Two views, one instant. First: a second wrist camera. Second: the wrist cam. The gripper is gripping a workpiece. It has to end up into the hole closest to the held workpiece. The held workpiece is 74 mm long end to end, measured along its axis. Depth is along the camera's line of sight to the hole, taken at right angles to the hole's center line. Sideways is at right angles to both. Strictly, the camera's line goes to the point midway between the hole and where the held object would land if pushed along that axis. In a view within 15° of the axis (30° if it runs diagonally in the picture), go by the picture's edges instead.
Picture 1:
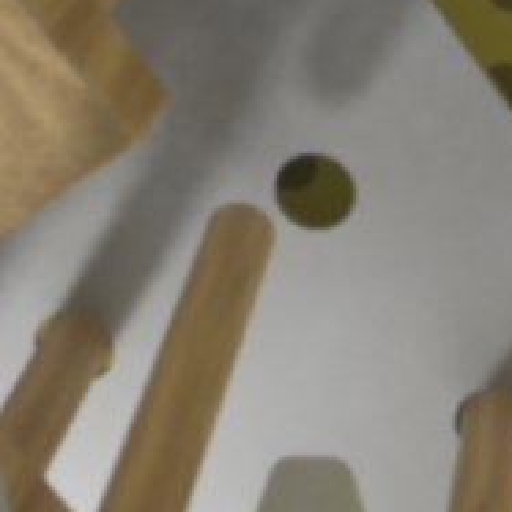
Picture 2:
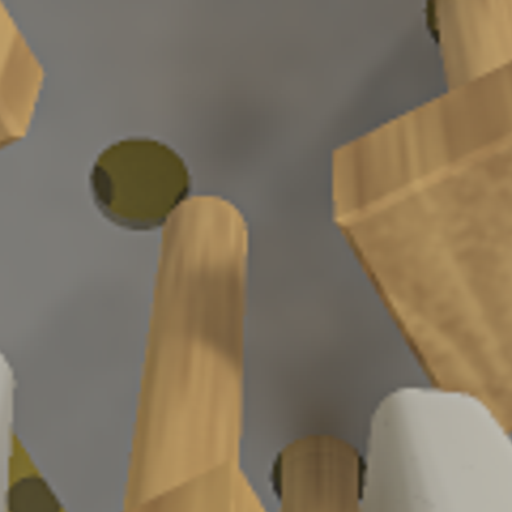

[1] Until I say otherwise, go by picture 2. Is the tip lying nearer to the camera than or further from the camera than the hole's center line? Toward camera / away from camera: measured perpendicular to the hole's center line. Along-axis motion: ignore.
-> Nearer
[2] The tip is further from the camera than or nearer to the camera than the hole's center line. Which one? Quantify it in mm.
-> 1 mm nearer
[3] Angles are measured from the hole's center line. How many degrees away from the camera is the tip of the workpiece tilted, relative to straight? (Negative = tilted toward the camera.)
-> 5°
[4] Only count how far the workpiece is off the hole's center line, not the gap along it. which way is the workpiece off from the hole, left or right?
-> right
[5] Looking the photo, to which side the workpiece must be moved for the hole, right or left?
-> Left
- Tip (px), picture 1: (241, 233)
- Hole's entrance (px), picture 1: (314, 191)
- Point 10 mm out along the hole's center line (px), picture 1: (299, 232)
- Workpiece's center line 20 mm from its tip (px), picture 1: (201, 345)
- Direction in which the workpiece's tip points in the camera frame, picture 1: [-0.01, -0.51, 0.86]
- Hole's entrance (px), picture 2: (139, 184)
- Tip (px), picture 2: (204, 235)
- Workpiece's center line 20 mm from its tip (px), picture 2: (195, 335)
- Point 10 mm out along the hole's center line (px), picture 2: (130, 237)
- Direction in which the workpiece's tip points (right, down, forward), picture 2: [0.08, -0.29, 0.95]
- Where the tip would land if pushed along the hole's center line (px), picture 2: (209, 186)
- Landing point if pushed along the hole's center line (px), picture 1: (257, 195)
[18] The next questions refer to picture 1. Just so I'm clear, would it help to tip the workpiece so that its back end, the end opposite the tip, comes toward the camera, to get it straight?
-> Yes
